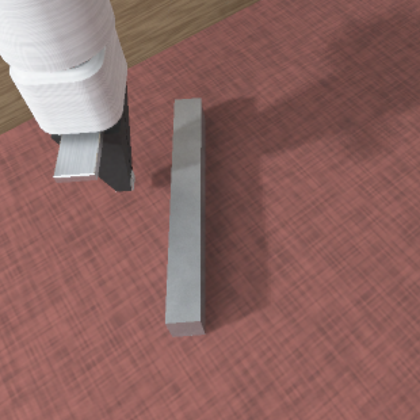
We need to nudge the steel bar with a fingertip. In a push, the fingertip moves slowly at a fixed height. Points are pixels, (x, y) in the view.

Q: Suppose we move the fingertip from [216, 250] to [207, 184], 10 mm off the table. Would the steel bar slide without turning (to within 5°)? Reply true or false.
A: true
